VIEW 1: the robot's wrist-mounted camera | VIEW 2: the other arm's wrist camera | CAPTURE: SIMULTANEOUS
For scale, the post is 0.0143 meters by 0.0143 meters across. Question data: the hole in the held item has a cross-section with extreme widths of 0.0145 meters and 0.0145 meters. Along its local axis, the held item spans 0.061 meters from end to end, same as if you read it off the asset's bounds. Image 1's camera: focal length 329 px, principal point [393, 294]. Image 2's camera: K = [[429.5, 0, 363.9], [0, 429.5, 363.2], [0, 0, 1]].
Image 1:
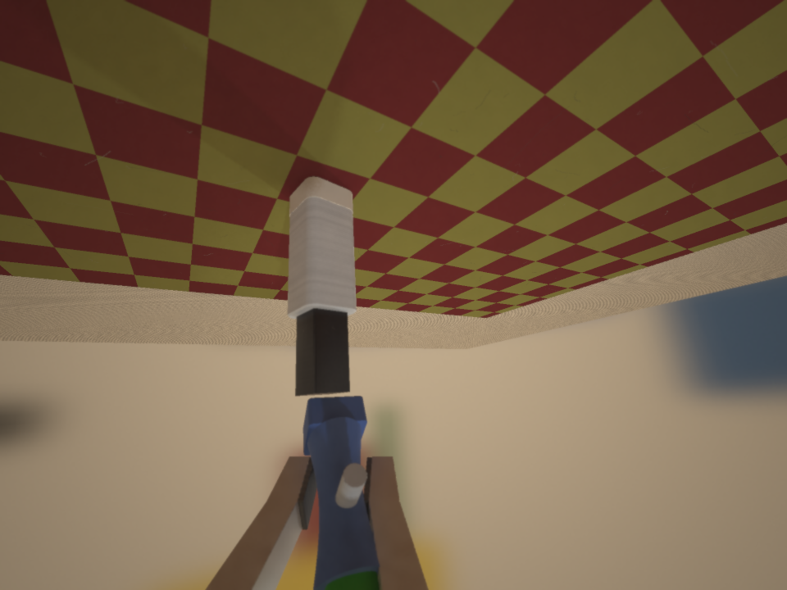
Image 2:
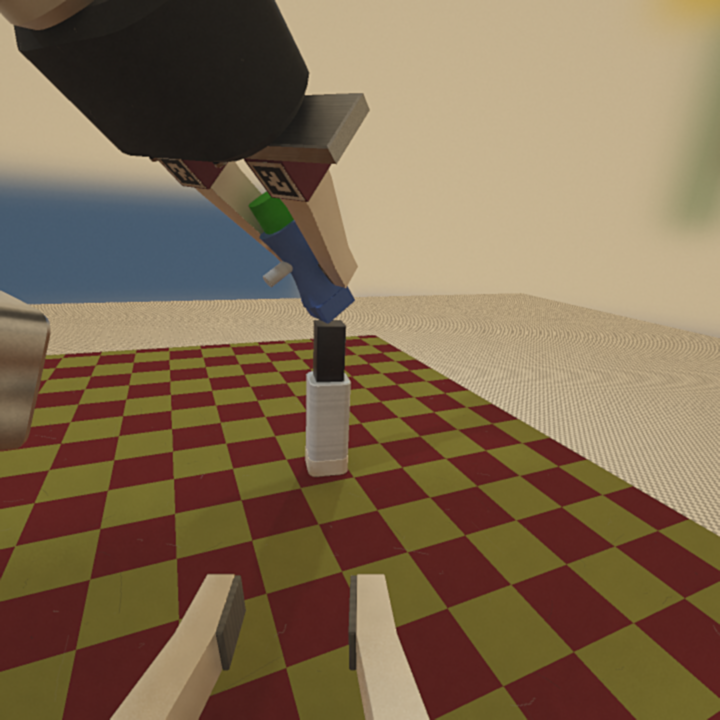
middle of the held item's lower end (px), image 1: [332, 412]
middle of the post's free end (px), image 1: [322, 394]
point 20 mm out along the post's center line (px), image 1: [323, 456]
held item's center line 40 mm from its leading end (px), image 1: [345, 544]
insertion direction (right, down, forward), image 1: [-0.07, -0.95, 0.30]
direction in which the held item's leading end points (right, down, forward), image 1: [-0.23, -0.60, 0.76]
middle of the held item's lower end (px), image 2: [332, 308]
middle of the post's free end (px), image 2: [329, 323]
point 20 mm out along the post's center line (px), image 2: [330, 282]
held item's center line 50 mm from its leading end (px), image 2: [280, 219]
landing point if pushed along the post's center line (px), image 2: [332, 320]
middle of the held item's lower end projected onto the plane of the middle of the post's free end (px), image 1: [332, 393]
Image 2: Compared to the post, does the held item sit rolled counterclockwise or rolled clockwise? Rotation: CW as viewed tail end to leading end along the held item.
counterclockwise
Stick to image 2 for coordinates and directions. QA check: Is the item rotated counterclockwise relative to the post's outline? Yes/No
Yes
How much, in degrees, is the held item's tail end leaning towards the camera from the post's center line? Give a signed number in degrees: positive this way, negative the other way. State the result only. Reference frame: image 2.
+21
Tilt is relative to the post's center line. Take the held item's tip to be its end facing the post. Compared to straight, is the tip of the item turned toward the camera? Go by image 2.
No
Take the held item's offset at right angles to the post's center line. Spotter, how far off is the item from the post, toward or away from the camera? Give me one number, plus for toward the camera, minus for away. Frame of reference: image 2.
-5 mm
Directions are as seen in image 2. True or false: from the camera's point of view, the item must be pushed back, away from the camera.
False
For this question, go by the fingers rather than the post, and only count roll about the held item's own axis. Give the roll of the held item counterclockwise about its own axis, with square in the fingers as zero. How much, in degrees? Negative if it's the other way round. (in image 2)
-15
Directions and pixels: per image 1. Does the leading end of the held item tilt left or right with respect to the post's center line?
left
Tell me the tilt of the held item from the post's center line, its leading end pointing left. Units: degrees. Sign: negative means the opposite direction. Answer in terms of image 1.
+4
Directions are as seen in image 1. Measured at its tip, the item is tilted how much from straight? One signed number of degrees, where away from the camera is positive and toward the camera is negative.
+35°
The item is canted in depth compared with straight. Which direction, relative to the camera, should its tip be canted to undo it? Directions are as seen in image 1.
Toward the camera
